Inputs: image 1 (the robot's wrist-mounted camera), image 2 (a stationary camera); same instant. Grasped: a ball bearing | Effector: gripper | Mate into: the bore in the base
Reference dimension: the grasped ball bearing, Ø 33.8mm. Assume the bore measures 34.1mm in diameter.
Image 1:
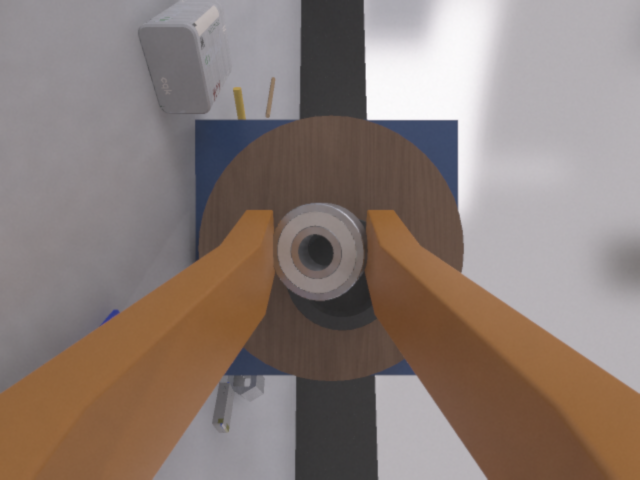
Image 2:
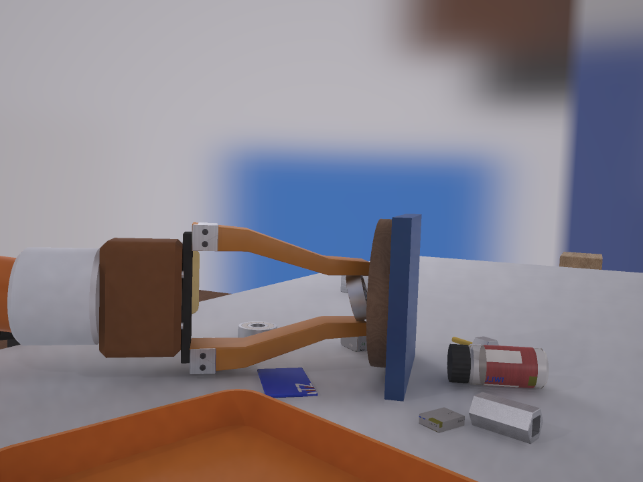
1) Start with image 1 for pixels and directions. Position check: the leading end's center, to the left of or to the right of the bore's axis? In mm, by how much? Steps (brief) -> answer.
Leading end at (324, 248), bore at (342, 273)
Gap along the axis ≈ 6.6 mm
Pushed straight in, it lands at (324, 248)
Its miss has a component of 18.2 px left
Scale that way ≈ 2.56 px/mm
Offset = 18.2 / 2.56 = 7.1 mm
So: 7.1 mm left

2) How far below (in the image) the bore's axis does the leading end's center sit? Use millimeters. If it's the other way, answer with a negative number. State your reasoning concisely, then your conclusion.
Leading end at (324, 248), bore at (342, 273)
Gap along the axis ≈ 6.6 mm
Pushed straight in, it lands at (324, 248)
Its miss has a component of 25.6 px toward the top of the picture
Scale that way ≈ 2.56 px/mm
Offset = 25.6 / 2.56 = 10.0 mm
So: -10.0

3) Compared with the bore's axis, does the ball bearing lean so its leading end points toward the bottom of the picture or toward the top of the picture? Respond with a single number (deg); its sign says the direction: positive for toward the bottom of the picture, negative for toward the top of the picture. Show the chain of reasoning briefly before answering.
Leading end at (324, 248)
10 mm back along its center line: (316, 252)
If it were straight, that would be at (324, 249)
The difference has a component of 2.9 px toward the bottom of the picture
At about 2.89 px/mm, that's 2.9 / 2.89 = 1.0 mm
Its rear end leans asin(1.0 / 10) = 6° that way, so its leading end points toward the top of the picture
So: -6
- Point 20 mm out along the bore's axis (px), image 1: (345, 279)
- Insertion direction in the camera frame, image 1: [0.00, -0.01, 1.00]
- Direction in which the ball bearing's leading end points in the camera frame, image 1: [0.28, -0.11, 0.95]
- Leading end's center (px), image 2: (366, 295)
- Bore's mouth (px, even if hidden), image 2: (374, 287)
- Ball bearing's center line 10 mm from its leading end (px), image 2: (352, 298)
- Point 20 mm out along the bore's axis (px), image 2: (345, 285)
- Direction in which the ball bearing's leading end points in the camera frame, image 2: [0.96, -0.24, -0.13]
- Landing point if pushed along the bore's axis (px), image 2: (375, 295)
